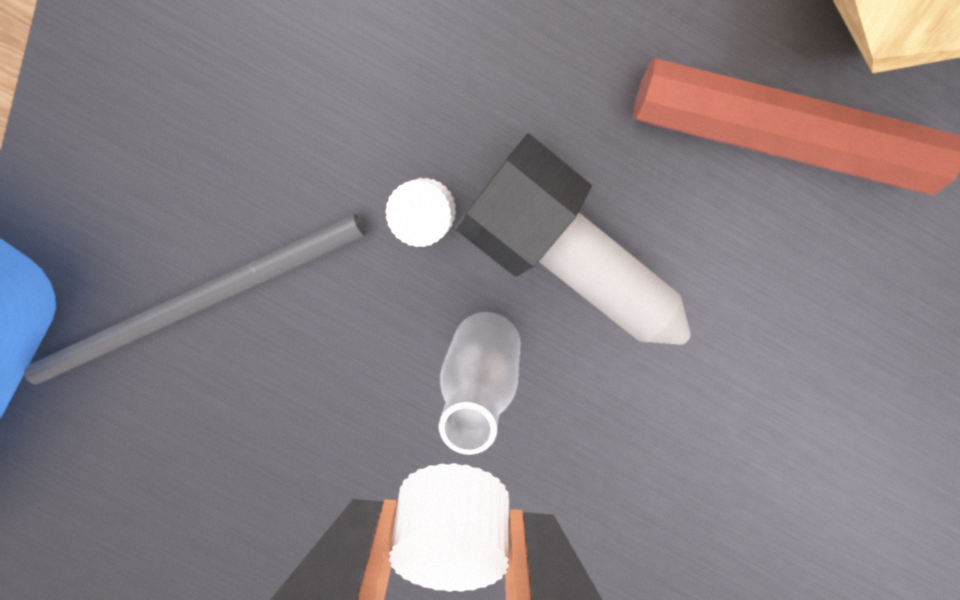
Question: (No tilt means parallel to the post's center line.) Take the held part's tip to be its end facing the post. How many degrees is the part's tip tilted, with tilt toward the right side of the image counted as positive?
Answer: -7°
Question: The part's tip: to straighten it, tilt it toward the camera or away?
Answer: Away, by 21°.
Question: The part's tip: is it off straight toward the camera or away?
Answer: Toward, by 21°.
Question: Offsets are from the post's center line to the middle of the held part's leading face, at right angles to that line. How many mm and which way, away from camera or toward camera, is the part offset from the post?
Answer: 6 mm toward the camera.
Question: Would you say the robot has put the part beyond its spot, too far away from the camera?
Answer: No
